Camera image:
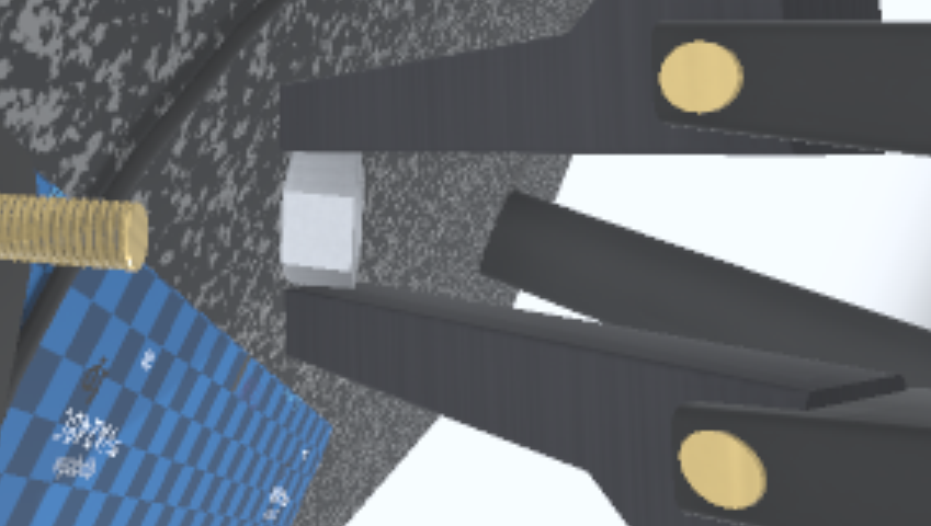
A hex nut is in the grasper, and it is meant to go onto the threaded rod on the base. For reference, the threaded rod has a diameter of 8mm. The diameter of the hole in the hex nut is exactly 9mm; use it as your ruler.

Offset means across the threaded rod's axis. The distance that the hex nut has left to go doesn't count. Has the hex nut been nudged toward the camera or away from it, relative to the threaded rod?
Away from it
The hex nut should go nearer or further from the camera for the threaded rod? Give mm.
Nearer, 4 mm.
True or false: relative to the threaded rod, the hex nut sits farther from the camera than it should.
True
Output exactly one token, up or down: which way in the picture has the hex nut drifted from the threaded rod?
up
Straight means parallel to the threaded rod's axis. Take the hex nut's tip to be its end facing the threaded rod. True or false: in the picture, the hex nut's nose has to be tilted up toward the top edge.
False
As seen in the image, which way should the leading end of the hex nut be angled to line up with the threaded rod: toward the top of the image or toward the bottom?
bottom
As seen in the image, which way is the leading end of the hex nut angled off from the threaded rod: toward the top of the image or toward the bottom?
top
